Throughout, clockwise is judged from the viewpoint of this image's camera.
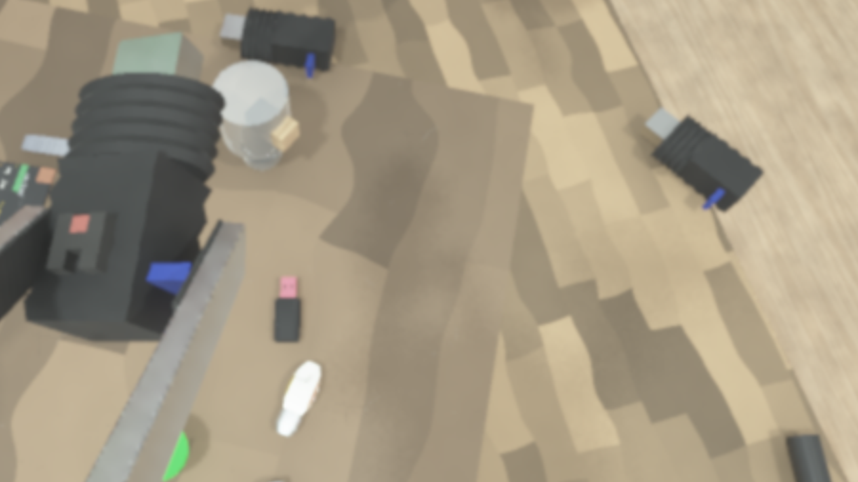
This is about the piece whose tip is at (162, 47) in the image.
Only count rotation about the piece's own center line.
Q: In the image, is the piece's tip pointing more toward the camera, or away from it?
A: Away
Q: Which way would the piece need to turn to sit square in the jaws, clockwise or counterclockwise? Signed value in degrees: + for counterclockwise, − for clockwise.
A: -21
